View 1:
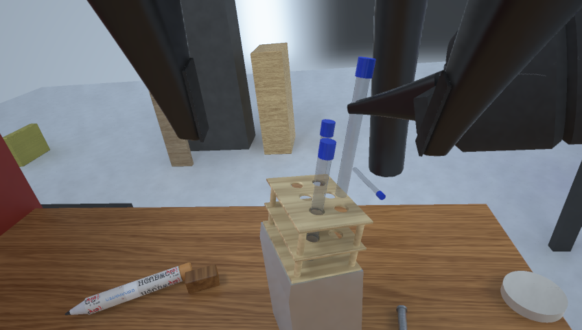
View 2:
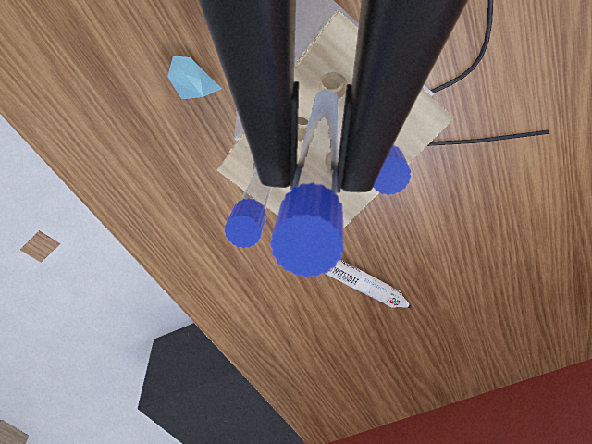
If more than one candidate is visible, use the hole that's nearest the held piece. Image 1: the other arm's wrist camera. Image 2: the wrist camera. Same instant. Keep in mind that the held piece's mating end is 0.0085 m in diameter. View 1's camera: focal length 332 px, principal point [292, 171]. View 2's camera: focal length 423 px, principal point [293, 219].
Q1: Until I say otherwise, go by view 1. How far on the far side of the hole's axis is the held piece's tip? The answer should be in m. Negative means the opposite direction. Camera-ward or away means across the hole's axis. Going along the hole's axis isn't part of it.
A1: 0.003
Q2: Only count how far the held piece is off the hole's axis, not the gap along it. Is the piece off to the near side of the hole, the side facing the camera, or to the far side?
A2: far
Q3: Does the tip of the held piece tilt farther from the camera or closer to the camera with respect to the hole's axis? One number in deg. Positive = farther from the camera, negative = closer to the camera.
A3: -1
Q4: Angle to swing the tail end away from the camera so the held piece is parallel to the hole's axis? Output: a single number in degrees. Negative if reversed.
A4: -1
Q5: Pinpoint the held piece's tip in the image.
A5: [340, 195]
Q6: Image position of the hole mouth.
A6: [341, 207]
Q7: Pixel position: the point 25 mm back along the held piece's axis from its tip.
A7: [346, 163]
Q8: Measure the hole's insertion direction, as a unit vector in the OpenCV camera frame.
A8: [-0.11, 0.89, 0.44]
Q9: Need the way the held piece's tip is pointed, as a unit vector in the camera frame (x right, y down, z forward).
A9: [-0.11, 0.90, 0.42]
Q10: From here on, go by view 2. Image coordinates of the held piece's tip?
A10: [326, 101]
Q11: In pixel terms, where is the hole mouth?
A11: [332, 88]
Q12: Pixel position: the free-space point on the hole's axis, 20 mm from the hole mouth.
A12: [332, 100]
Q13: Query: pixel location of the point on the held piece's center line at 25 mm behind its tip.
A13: [323, 120]
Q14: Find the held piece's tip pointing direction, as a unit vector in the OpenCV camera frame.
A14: [0.10, -0.47, 0.88]
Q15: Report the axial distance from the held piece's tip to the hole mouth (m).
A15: 0.009
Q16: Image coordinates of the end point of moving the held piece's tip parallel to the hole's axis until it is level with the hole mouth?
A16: [326, 96]
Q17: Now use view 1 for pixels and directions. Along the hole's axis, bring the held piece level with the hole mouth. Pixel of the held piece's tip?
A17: [338, 205]
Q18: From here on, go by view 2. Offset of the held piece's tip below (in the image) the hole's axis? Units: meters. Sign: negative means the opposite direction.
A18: 0.003
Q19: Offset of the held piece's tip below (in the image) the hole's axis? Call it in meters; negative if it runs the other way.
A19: 0.003
